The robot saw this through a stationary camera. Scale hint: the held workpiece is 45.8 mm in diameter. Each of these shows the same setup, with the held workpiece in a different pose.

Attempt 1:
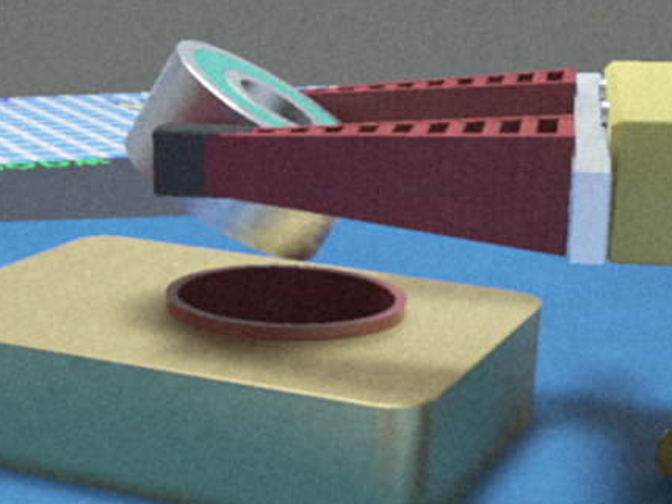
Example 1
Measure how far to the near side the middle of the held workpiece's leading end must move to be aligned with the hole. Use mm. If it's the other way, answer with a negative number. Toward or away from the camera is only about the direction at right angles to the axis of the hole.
-1
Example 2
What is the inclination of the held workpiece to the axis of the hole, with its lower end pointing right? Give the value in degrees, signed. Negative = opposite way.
-29
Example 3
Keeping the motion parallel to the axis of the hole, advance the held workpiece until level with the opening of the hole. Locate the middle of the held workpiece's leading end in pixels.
(220, 293)
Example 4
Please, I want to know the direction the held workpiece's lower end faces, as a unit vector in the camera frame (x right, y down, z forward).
[-0.52, 0.77, 0.37]

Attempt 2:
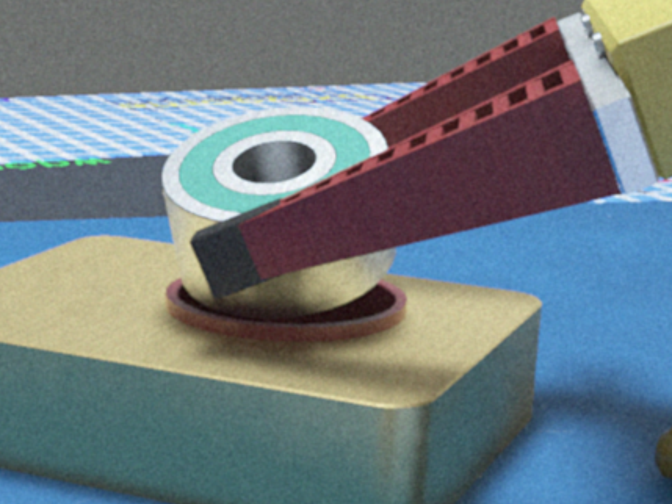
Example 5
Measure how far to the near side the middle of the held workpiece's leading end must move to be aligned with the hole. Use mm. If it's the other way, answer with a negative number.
0
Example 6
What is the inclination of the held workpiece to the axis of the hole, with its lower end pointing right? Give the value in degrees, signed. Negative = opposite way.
9
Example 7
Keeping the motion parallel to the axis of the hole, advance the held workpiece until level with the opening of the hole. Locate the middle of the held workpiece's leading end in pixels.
(286, 293)
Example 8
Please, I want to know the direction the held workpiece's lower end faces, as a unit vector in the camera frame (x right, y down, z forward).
[0.12, 0.77, 0.63]

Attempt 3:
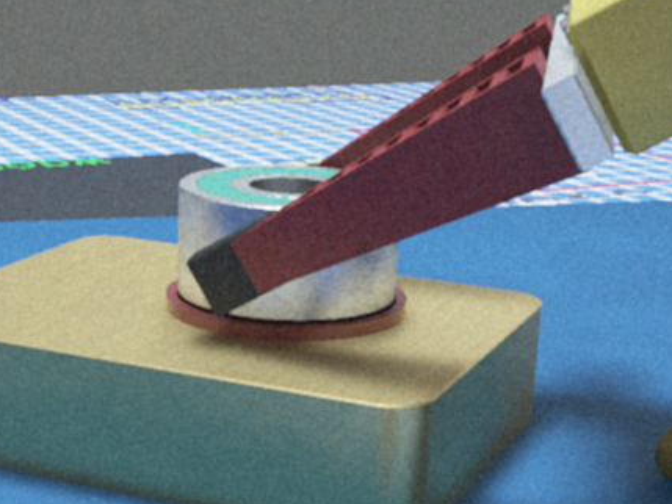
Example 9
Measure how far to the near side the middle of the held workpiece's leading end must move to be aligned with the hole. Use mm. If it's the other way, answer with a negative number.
0
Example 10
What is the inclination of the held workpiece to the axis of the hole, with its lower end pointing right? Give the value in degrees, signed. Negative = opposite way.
0
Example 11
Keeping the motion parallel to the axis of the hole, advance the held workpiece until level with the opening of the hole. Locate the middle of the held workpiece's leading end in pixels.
(286, 293)
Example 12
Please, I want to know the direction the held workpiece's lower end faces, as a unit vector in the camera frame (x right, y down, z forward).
[-0.03, 0.94, 0.34]

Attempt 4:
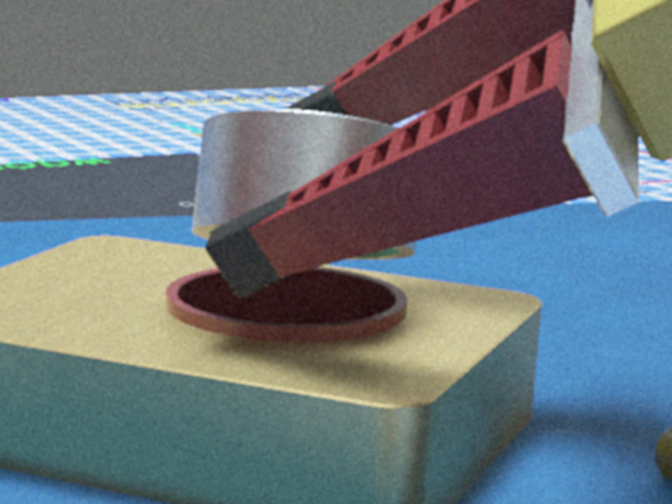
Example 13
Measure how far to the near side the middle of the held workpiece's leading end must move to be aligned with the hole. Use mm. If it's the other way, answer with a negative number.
-6
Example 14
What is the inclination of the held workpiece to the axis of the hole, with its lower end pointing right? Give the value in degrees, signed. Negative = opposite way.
-4
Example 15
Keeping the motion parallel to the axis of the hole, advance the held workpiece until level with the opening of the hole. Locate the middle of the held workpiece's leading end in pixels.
(301, 301)
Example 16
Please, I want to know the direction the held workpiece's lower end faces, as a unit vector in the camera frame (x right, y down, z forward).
[-0.10, 0.99, -0.01]
